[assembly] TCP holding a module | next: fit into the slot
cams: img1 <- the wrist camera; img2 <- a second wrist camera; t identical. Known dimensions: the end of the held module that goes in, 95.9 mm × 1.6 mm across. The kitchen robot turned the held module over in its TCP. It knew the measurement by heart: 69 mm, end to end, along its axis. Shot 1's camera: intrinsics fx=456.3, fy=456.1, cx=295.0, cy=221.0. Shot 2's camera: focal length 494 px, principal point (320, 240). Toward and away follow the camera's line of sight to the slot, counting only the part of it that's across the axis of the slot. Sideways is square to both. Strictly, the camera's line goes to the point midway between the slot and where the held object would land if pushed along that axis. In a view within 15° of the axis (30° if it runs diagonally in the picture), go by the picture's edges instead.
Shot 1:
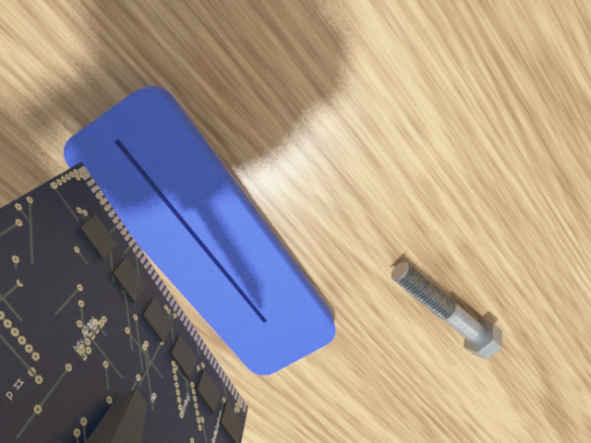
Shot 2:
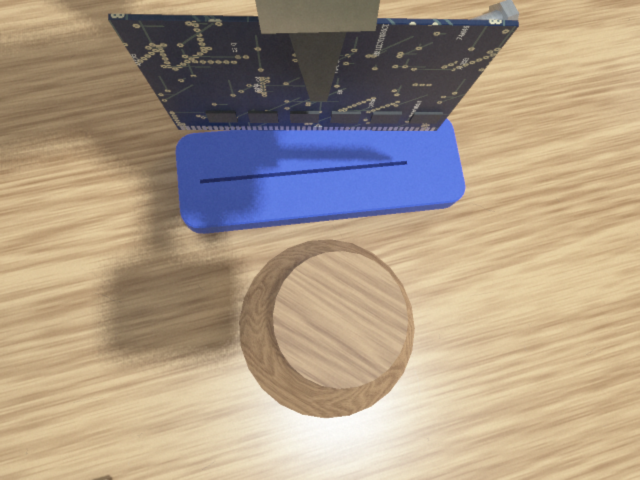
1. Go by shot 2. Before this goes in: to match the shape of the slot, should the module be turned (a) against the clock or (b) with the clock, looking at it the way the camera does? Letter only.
a

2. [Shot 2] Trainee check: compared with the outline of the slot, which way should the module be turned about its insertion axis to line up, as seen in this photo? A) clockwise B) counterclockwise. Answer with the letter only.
B

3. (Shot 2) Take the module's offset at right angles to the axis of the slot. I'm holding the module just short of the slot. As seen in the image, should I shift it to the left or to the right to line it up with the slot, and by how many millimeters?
To the right, 2 mm

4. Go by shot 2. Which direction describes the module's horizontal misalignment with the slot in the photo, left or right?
Left

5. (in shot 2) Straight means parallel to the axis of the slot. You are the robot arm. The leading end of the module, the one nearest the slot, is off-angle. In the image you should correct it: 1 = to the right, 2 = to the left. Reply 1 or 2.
2

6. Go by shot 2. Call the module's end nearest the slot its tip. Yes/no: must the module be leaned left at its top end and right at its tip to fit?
no

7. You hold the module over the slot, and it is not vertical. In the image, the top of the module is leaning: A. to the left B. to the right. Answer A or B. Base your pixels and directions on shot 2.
A

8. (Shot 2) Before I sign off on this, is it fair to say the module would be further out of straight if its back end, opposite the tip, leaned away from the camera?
No

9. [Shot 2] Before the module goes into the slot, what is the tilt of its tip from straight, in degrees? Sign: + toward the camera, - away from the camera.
-6°
